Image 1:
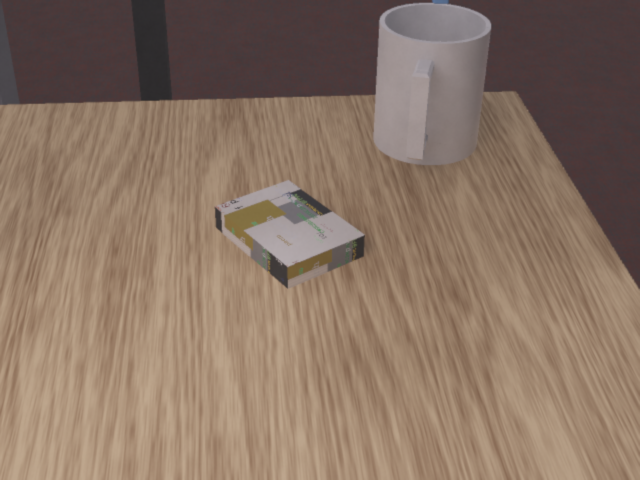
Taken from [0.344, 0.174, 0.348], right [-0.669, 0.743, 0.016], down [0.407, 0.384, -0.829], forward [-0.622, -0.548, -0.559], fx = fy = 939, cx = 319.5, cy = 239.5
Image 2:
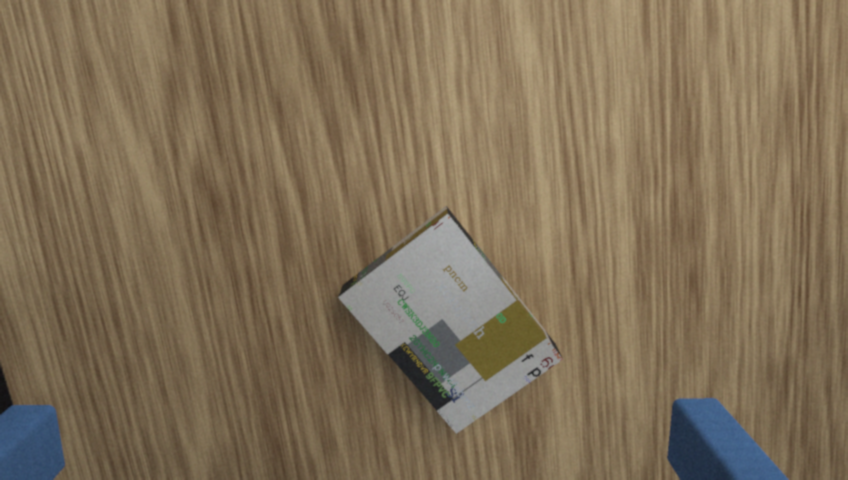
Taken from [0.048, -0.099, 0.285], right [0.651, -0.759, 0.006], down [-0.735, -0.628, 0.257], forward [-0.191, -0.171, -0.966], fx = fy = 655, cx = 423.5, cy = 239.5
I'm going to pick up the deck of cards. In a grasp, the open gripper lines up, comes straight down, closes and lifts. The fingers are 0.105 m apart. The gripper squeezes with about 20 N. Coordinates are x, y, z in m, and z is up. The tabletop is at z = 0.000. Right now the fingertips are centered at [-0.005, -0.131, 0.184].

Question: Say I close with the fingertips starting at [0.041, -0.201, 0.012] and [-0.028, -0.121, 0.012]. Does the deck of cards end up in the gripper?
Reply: No
